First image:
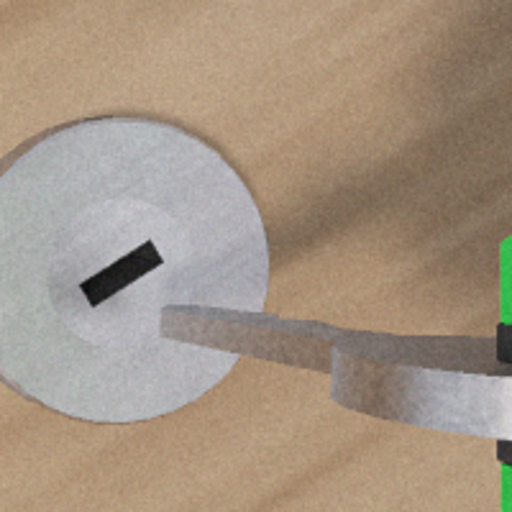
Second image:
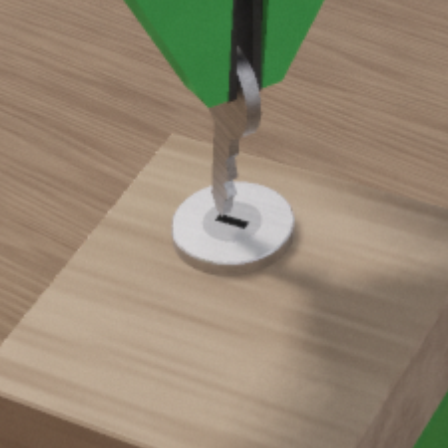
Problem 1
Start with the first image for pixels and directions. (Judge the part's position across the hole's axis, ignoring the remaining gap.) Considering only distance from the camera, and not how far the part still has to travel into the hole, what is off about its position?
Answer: It is too far from the camera
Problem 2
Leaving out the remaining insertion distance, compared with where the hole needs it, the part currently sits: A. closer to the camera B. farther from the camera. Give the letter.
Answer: B
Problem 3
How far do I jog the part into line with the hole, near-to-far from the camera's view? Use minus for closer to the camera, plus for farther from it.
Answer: -2.8 mm
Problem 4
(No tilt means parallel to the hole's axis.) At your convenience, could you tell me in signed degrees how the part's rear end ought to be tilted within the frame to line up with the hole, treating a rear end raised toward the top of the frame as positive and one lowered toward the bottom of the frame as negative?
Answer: -4°
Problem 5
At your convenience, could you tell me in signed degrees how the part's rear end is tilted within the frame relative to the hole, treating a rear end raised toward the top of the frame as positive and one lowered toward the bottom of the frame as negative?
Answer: +4°
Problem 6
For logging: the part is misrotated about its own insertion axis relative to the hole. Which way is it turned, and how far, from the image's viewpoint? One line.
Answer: clockwise 33 degrees
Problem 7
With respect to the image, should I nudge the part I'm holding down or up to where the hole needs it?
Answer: up
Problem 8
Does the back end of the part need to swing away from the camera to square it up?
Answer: No
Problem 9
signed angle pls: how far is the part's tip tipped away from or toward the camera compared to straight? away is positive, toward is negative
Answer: -3°
